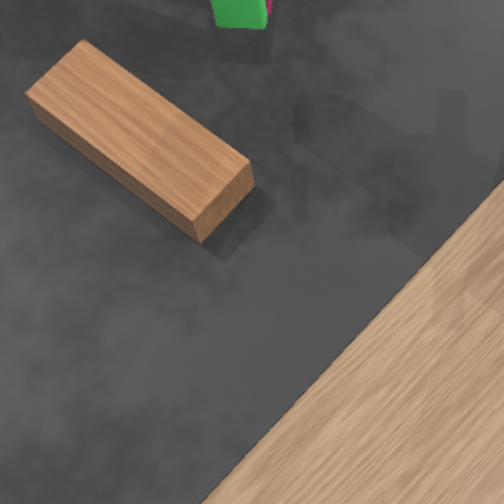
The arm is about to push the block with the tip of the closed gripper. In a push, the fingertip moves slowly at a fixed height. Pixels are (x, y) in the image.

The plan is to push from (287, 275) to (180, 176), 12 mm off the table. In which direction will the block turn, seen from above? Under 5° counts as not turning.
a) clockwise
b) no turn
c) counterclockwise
b
